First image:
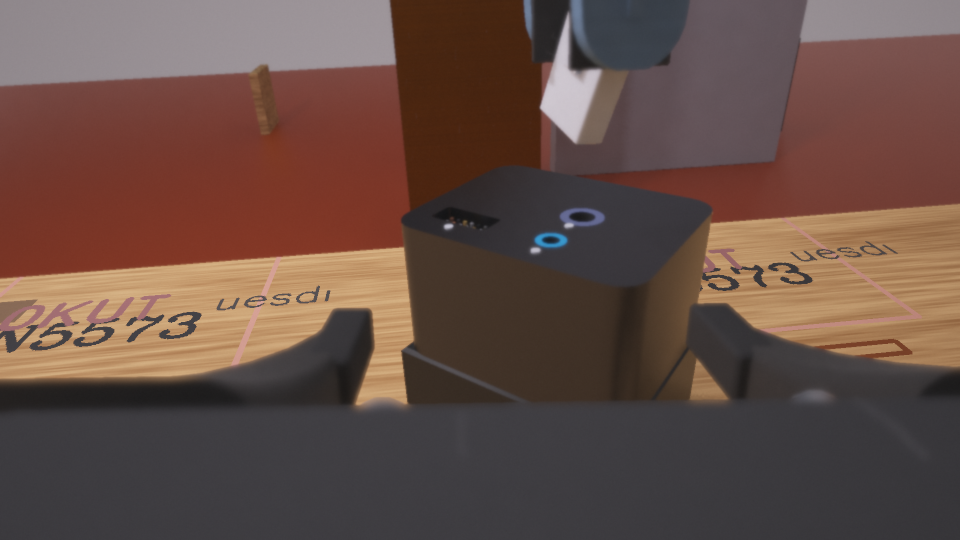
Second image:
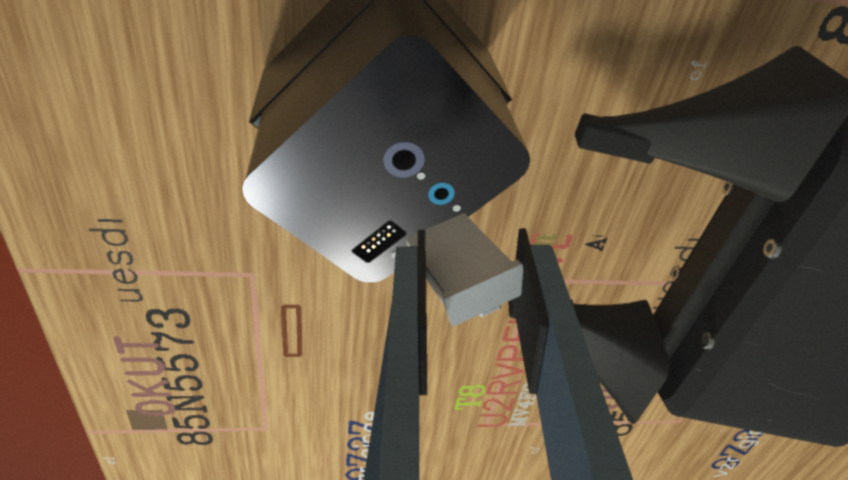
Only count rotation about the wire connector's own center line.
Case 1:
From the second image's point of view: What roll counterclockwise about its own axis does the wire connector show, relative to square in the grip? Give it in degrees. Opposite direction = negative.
15

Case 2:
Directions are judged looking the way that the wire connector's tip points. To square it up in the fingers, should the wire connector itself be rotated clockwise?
Yes

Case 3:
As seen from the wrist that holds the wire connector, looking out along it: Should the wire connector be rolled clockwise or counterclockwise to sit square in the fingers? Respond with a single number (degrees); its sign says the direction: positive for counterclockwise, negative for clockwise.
-15

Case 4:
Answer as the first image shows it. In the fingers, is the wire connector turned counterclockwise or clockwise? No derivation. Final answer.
Counterclockwise
